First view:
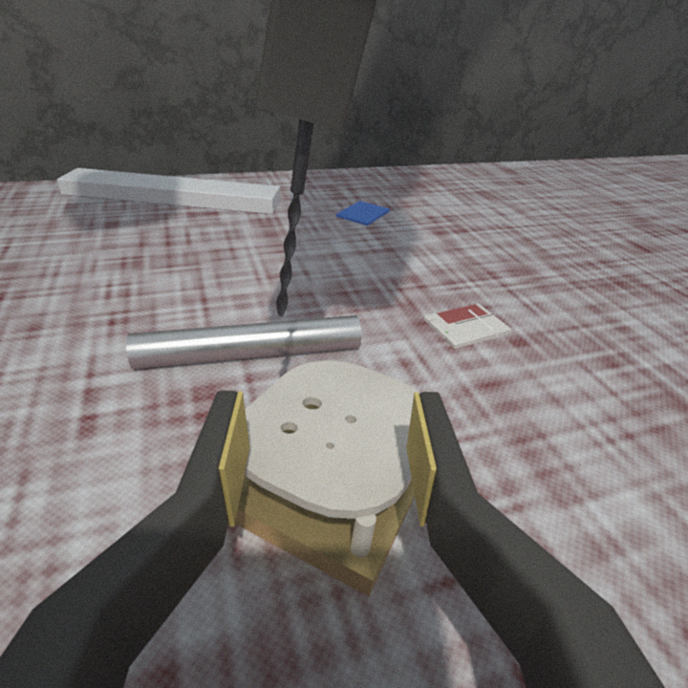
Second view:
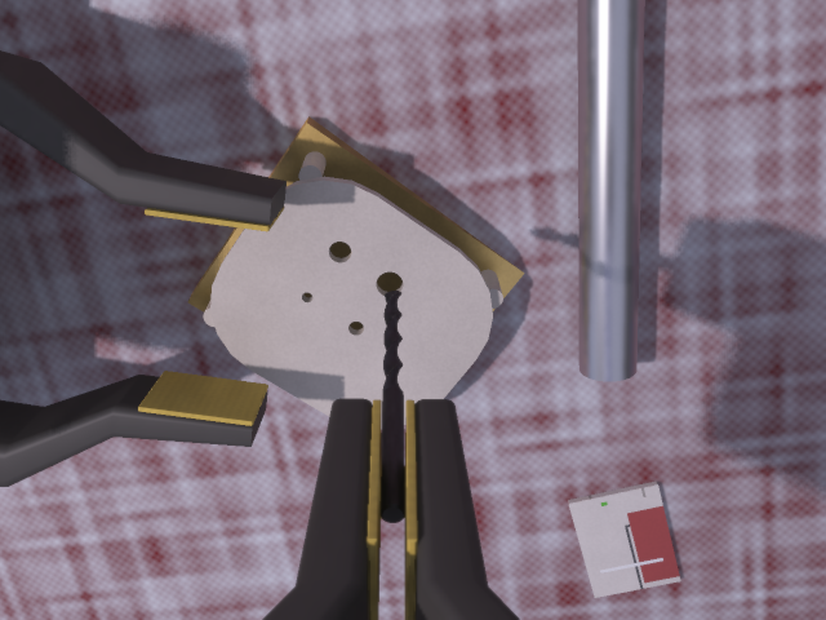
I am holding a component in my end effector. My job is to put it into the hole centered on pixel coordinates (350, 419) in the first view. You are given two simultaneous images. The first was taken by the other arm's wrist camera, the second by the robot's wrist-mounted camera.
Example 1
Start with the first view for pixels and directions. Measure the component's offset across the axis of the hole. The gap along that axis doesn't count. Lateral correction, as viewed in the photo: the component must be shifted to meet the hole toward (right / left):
Right
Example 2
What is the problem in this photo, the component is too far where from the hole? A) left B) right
A
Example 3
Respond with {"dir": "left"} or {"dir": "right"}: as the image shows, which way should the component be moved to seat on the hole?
{"dir": "right"}
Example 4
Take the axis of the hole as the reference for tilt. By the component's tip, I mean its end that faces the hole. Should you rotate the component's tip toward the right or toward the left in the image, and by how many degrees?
Toward the right, 4.7°
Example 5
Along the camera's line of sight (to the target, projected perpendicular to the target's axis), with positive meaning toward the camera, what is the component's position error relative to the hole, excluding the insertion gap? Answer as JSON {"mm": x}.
{"mm": -5.1}
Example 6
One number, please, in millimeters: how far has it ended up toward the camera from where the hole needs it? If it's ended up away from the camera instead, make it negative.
-5.1 mm
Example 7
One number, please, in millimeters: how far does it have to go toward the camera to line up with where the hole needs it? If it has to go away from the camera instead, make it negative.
+5.1 mm
